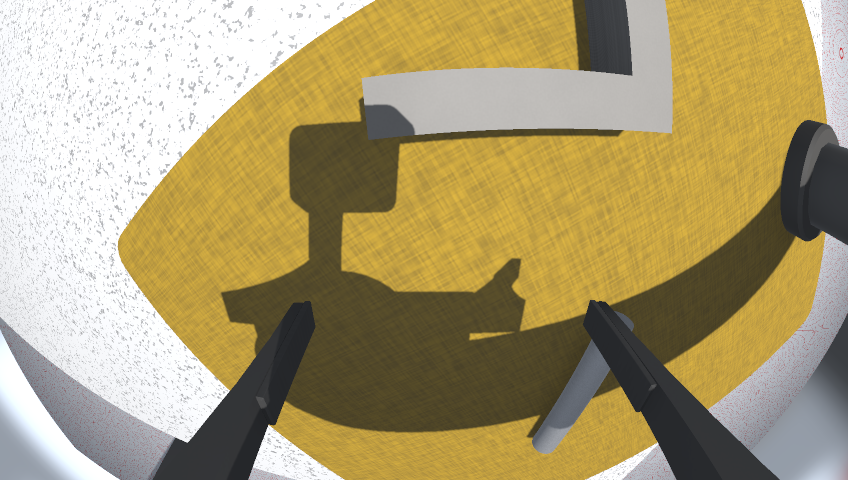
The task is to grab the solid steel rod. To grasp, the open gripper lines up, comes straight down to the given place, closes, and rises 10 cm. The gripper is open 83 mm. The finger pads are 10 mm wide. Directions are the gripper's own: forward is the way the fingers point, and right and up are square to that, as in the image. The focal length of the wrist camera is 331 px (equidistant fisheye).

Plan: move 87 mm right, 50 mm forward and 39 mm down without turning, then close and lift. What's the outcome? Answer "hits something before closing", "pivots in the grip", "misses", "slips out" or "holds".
holds

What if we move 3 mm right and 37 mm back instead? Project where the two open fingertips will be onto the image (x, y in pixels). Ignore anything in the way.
[281, 413] and [651, 397]

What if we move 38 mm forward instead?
[340, 258] and [547, 259]
